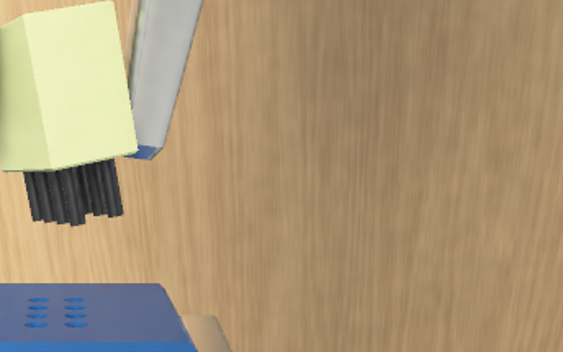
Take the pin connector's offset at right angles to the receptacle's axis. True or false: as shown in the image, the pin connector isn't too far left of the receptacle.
True
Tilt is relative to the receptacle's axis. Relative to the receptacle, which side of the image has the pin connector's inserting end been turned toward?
Right
